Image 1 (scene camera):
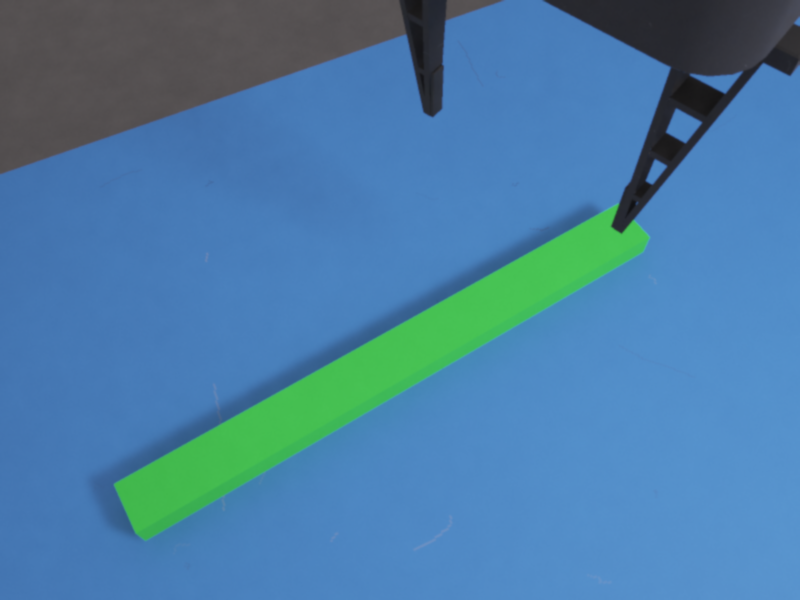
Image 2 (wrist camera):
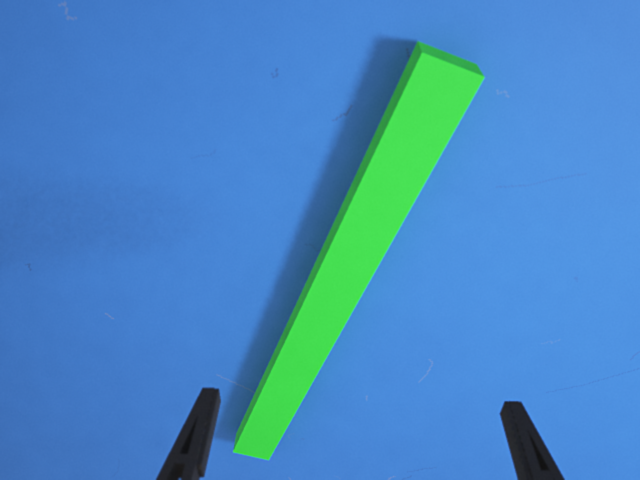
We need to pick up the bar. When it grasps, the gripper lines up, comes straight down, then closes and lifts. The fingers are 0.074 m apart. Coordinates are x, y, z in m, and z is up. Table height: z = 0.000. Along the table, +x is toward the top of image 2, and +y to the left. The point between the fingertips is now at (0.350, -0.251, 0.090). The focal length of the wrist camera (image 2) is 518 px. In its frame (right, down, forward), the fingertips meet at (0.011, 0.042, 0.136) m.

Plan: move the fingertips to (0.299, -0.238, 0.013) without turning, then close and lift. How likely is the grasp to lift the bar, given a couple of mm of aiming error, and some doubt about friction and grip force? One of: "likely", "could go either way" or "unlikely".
could go either way

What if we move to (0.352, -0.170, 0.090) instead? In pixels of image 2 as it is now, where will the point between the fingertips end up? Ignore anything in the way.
(56, 387)

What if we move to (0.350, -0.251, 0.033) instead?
(356, 260)

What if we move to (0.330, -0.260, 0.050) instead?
(381, 336)

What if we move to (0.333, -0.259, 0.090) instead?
(385, 437)

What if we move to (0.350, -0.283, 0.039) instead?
(451, 275)

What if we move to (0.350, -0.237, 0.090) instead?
(305, 398)

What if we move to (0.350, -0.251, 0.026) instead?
(355, 249)

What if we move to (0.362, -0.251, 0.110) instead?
(365, 444)
